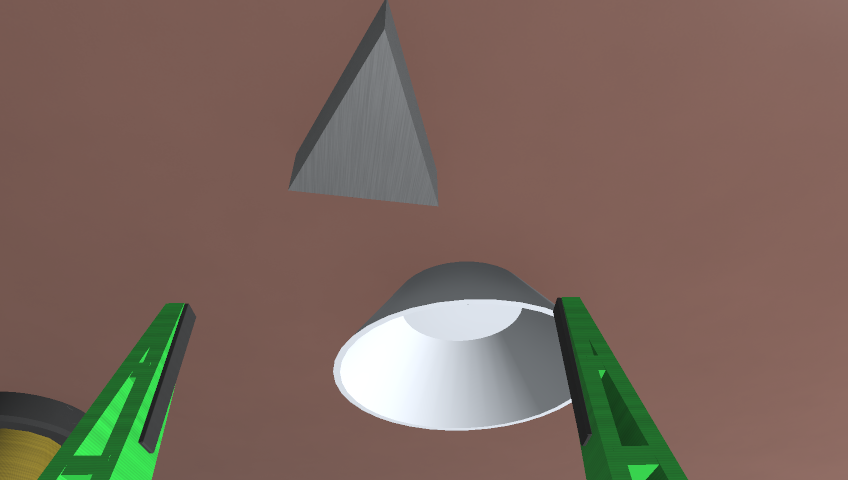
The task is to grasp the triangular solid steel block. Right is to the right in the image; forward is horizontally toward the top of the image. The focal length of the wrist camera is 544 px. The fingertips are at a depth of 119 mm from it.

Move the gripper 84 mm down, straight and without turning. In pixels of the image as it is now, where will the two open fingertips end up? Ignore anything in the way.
(262, 91) and (508, 88)

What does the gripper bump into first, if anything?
Nothing
